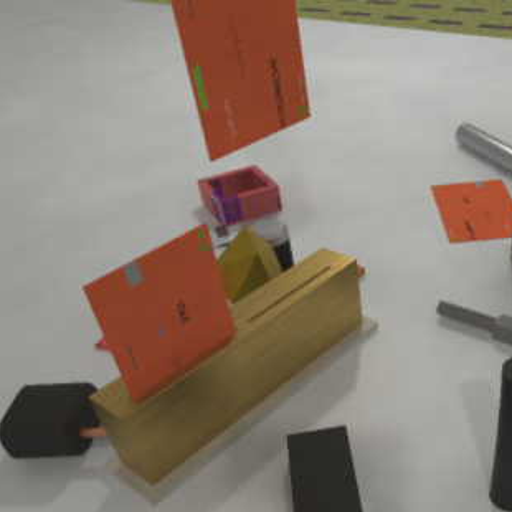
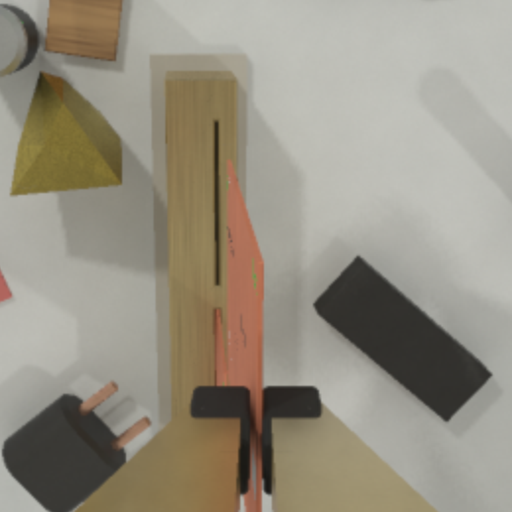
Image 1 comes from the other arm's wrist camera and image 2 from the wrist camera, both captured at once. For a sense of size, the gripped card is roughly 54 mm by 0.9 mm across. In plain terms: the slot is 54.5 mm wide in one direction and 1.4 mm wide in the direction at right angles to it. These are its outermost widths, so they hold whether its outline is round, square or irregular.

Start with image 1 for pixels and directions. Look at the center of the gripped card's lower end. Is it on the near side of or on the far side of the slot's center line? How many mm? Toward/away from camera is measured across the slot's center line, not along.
0 mm
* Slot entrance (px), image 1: [291, 292]
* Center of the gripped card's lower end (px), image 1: [263, 138]
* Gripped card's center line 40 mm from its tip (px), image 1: [242, 24]
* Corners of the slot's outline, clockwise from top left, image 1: [249, 319], [327, 267], [329, 267], [251, 320]
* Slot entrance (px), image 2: [217, 205]
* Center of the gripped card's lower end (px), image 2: [229, 269]
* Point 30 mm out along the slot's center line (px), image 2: [221, 228]
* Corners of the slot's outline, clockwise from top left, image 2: [214, 123], [218, 123], [219, 283], [215, 283]
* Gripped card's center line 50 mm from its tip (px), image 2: [243, 346]
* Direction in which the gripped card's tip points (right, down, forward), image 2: [-0.08, -0.23, 0.97]
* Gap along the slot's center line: 72 mm
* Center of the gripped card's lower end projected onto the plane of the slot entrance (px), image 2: [217, 204]
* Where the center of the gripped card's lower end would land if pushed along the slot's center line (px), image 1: [291, 292]
